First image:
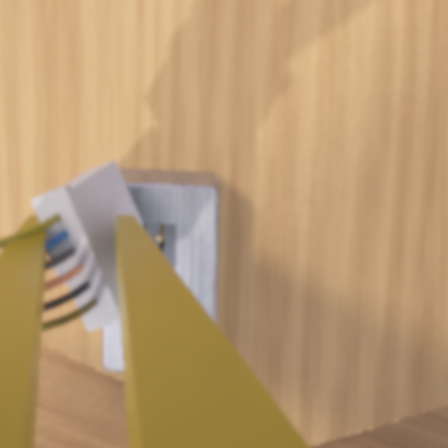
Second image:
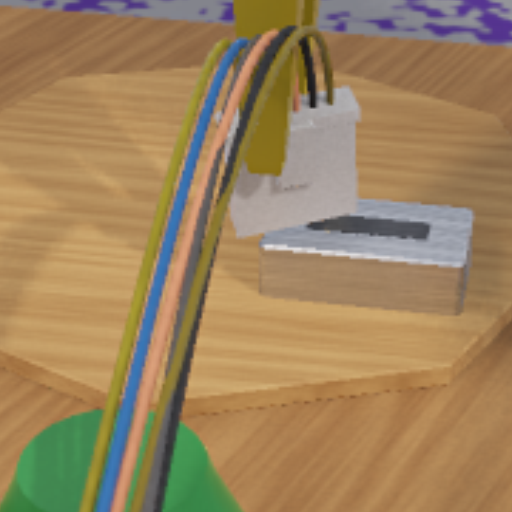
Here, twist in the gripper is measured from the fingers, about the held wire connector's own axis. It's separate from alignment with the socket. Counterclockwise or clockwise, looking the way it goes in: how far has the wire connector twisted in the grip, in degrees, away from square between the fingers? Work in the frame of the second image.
counterclockwise, 25 degrees

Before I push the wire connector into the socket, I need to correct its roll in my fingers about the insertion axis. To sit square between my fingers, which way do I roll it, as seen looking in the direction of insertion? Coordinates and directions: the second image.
Clockwise

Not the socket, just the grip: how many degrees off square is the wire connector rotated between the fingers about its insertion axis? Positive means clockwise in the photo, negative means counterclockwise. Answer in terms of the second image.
-25°

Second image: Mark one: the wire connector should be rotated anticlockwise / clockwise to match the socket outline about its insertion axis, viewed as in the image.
clockwise

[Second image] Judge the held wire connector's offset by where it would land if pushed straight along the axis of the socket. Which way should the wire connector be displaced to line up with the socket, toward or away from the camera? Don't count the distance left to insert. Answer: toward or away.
away

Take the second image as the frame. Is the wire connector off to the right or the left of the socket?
It's off to the left.

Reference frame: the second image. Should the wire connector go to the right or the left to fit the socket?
It should go to the right.

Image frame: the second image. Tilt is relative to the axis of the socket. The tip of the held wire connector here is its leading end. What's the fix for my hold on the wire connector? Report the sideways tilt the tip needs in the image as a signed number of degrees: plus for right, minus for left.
-3°

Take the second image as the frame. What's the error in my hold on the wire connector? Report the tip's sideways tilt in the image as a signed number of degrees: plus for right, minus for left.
3°

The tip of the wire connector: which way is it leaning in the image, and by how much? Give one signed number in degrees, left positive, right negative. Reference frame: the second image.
-3°

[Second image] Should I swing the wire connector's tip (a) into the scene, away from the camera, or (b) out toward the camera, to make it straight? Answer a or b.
b

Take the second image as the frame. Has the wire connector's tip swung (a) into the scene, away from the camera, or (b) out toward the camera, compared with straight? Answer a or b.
a
